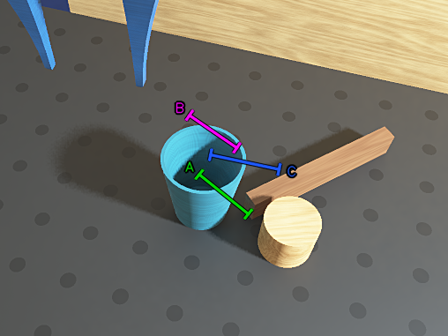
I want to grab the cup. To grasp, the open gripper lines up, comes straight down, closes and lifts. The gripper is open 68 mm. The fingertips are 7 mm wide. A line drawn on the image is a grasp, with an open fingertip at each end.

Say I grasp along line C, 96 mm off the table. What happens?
The fingers miss it, and close on air.
